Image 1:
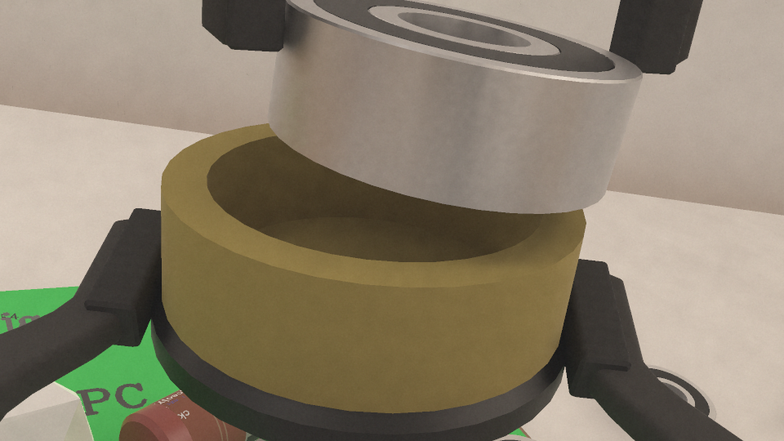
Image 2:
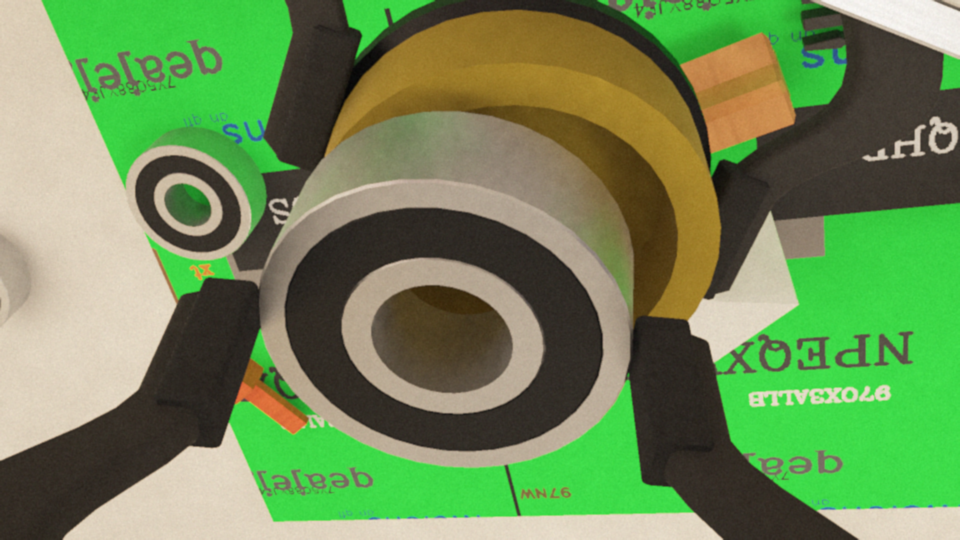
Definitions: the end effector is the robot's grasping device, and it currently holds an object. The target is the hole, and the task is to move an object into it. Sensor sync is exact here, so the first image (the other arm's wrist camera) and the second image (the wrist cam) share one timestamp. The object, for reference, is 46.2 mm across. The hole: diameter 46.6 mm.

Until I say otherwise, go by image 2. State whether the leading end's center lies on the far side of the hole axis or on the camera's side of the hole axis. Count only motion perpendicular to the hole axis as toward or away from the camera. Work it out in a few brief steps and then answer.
Image 2: leading end at [460, 264], hole at [512, 251]
Image 1: leading end at [437, 143], hole at [376, 184]
Let g be the gap along the axis, d the offset away from image 2's camera, and s the offset to the right in image 2
s ≈ -7.1 mm
In image 2 it looks 1.8 mm out along the axis: 0.59 g + 0.8 d + 0.04 s = 1.8
In image 1 it looks 6.5 mm out along the axis: 0.93 g + 0.35 d - 0.11 s = 6.5
Solving: g = 7.2 mm, d = -2.7 mm
Answer: camera's side
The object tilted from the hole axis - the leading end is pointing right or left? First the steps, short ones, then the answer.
Leading end at [460, 264]
10 mm back along its center line: [448, 311]
If it were straight, that would be at [456, 312]
The difference has a component of 7.4 px left
At about 7.9 px/mm, that's 7.4 / 7.9 = 0.9 mm
Its back end leans asin(0.9 / 10) = 5° that way, so its leading end points right
Answer: right
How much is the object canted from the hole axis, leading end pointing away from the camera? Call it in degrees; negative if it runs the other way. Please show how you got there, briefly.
If it were straight, the object would be seen about 37° from end-on
It's seen about 38° from end-on
Its back end leans 38 - 37 = 1° away from the camera, so its leading end points towards the camera
Answer: -1
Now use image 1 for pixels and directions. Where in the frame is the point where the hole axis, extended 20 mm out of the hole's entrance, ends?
[392, 42]
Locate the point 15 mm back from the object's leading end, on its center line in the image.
[463, 34]
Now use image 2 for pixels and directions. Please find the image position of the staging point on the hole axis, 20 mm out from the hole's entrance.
[510, 346]
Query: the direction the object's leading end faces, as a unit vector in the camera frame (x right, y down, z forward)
[0.13, -0.61, 0.79]
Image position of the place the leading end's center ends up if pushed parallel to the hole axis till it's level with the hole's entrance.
[463, 234]
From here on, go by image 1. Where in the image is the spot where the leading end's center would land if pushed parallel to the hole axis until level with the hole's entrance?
[430, 191]
